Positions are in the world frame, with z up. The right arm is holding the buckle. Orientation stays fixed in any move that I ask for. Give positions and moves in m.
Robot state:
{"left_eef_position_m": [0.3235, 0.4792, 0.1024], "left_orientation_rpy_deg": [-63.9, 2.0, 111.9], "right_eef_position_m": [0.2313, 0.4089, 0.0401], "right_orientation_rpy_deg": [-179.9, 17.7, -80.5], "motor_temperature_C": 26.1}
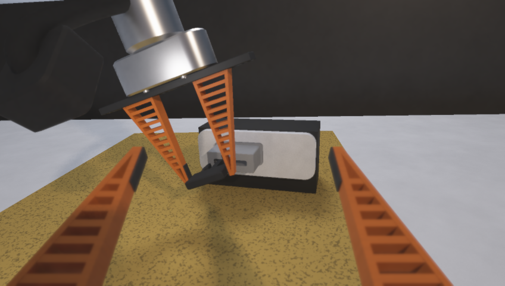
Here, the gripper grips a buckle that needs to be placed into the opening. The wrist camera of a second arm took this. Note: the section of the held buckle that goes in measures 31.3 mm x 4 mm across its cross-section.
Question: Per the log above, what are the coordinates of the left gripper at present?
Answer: [0.3235, 0.4792, 0.1024]
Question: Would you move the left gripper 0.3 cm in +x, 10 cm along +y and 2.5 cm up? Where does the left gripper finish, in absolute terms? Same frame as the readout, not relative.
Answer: [0.3265, 0.5792, 0.1274]
